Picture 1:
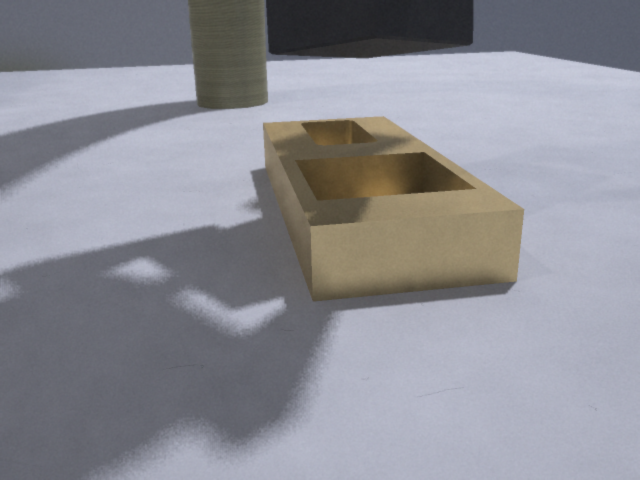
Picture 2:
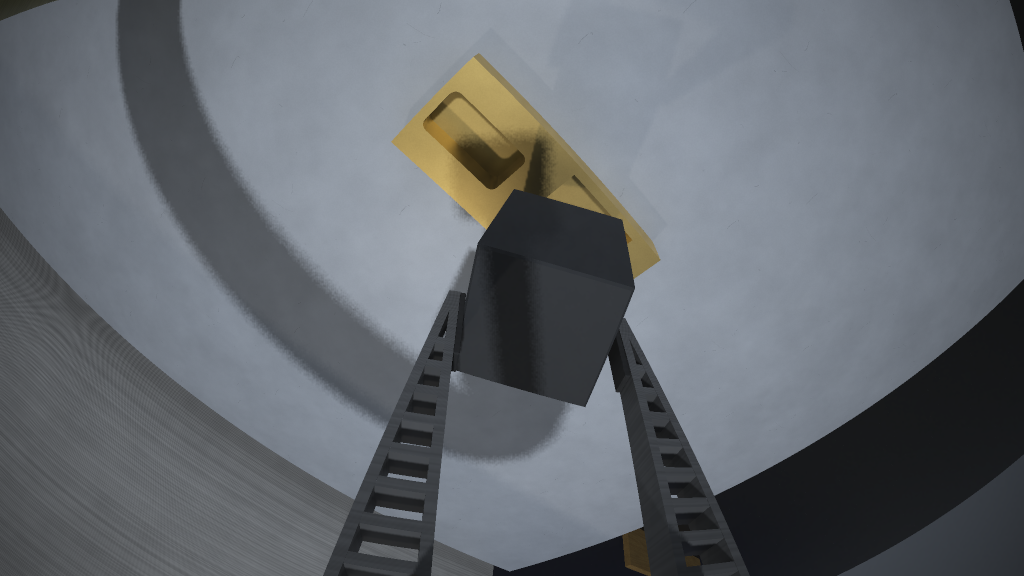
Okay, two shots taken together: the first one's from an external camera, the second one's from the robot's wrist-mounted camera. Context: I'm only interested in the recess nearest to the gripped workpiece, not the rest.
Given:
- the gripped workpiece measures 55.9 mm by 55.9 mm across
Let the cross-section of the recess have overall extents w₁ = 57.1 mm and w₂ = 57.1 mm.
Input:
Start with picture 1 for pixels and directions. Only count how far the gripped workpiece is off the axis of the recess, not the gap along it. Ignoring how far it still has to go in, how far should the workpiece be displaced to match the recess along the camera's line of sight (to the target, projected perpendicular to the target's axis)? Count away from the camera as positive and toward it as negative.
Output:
-17 mm

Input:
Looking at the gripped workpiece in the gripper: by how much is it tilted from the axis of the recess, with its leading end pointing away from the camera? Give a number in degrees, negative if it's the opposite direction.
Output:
-10

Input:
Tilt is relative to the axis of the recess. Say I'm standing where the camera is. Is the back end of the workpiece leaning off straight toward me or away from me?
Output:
Away

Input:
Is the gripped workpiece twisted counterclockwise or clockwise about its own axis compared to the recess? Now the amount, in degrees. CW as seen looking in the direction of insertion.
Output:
Counterclockwise, 34°

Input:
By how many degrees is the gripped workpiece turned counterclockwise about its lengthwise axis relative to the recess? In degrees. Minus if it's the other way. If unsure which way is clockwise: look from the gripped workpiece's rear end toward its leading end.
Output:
34
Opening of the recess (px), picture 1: [377, 173]
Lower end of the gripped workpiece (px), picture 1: [370, 50]
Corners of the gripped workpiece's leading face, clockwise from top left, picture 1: [272, 54], [376, 38], [469, 45], [365, 58]
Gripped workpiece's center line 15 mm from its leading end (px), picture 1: [369, 9]
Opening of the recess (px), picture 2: [568, 236]
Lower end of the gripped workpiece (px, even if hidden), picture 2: [554, 253]
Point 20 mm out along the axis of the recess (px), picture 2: [570, 252]
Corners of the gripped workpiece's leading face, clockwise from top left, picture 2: [515, 190], [619, 220], [588, 310], [493, 283]
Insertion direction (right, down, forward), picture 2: [0.06, -0.56, 0.83]
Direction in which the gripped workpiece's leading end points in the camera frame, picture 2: [0.17, -0.43, 0.88]
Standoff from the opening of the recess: 45 mm
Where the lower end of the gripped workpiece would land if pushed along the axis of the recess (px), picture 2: [552, 216]
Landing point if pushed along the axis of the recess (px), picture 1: [369, 162]

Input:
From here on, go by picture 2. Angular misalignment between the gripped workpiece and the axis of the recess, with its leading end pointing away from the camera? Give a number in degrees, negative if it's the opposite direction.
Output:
9

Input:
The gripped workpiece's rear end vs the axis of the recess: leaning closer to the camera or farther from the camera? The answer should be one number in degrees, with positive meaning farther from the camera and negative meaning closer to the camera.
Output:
-9
